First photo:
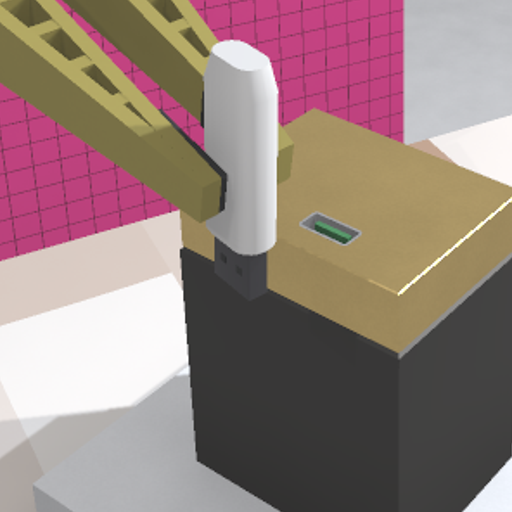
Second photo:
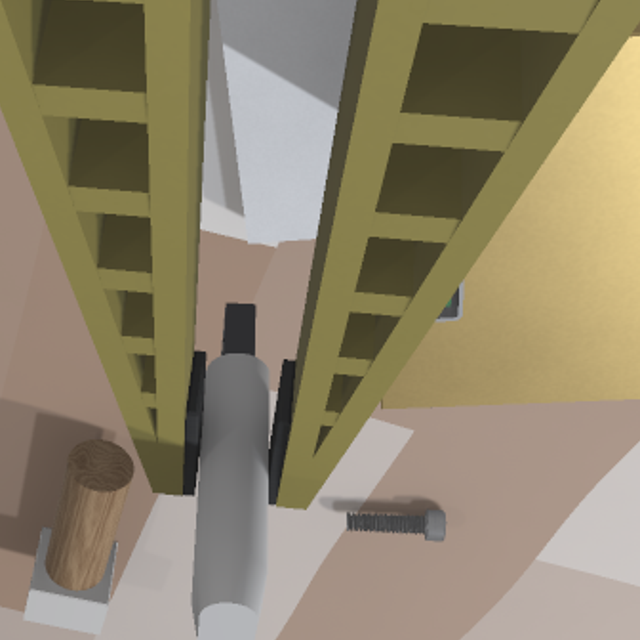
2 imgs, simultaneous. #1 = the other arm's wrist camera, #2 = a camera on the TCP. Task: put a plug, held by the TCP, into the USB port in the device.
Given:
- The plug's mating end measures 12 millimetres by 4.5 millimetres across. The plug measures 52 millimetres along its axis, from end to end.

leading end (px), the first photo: (240, 282)
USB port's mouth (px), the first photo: (330, 228)
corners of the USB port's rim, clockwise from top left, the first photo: (300, 224), (316, 213), (360, 233), (344, 244)
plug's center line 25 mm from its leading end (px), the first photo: (240, 178)
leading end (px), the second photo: (238, 331)
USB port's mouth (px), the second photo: (440, 286)
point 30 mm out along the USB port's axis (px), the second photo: (454, 436)
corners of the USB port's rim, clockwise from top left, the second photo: (422, 253), (460, 250), (458, 317), (422, 319)
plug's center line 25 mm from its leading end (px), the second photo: (233, 459)
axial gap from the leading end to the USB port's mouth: 5.0 mm
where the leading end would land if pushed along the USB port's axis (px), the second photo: (239, 308)
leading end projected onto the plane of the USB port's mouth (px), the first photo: (241, 302)
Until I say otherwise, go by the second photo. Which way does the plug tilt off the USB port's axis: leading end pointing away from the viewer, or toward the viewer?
toward
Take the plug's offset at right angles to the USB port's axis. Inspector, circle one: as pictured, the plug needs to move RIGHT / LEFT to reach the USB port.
Right
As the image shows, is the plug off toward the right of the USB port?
No
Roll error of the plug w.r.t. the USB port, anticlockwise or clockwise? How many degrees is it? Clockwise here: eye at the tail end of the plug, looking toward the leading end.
clockwise, 10 degrees
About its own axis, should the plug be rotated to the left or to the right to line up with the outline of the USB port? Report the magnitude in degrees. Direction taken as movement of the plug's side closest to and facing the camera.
left, 10 degrees
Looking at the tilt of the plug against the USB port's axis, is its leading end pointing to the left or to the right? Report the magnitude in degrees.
left, 1 degree
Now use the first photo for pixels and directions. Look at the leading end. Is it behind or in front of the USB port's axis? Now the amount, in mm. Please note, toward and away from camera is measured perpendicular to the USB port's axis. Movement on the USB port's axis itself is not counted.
in front, 23.3 mm
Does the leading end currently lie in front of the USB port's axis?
yes
